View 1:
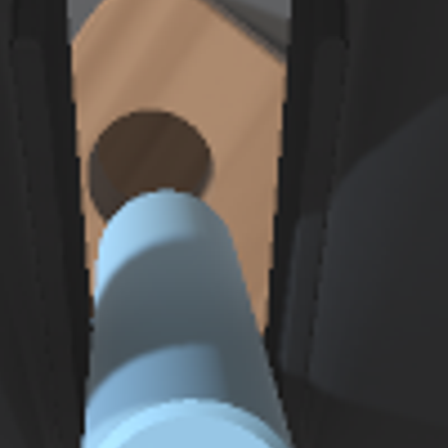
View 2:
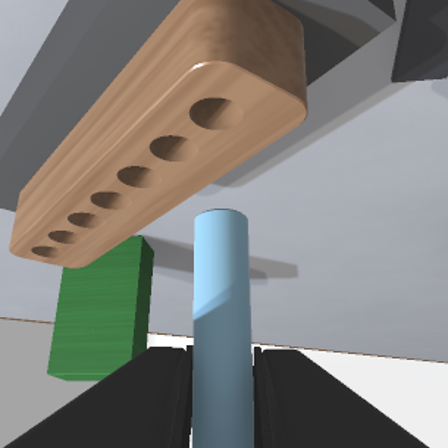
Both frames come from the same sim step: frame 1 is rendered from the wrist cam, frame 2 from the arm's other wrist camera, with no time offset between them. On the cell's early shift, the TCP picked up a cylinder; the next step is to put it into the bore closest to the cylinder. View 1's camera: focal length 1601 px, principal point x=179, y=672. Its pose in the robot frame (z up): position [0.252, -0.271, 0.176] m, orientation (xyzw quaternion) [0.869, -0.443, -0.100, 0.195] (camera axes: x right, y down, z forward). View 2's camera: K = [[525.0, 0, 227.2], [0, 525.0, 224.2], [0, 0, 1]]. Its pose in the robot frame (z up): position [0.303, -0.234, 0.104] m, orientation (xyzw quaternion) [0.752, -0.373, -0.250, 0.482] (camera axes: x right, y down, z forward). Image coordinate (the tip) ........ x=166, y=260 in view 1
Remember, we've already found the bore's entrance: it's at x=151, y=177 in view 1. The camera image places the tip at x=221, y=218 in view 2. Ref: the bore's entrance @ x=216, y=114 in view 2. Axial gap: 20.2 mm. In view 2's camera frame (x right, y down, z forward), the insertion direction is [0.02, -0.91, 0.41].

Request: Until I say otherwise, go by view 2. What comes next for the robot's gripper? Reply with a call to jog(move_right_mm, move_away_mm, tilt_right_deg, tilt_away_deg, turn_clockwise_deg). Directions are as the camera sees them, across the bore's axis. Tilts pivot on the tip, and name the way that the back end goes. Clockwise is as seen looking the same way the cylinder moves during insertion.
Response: jog(-1.4, -2.6, -2, -1, 0)
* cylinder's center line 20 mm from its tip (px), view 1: x=174, y=336
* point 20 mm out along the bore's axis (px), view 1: x=146, y=220
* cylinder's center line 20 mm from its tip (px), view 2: x=222, y=331
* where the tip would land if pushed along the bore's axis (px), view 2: x=223, y=122
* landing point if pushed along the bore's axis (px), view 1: x=168, y=211
